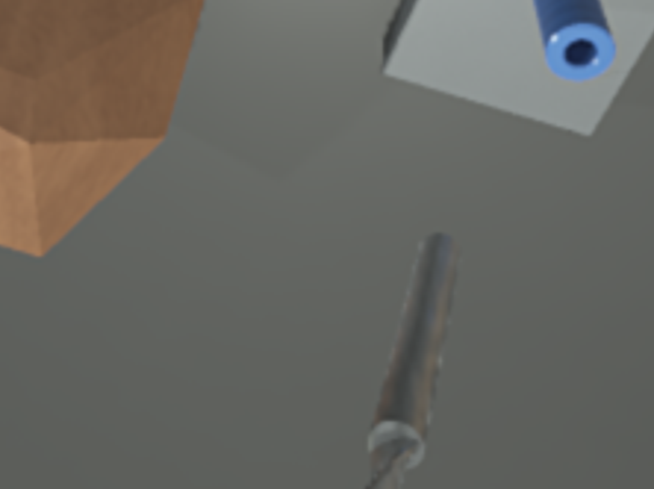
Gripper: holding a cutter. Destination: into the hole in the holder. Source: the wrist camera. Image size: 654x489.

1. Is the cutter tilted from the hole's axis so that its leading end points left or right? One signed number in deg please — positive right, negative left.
7.8

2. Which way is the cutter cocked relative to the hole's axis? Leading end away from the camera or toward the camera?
away

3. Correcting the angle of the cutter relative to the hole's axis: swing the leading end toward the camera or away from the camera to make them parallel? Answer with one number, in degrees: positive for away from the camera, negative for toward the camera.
-16.1

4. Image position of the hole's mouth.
(581, 54)

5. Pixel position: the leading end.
(440, 249)

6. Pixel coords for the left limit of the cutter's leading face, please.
(424, 251)

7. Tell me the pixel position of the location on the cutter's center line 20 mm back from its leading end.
(414, 366)

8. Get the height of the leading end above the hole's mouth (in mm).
37

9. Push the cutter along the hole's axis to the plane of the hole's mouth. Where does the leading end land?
(431, 61)

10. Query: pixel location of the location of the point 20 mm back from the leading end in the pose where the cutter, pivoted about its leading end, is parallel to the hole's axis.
(448, 405)
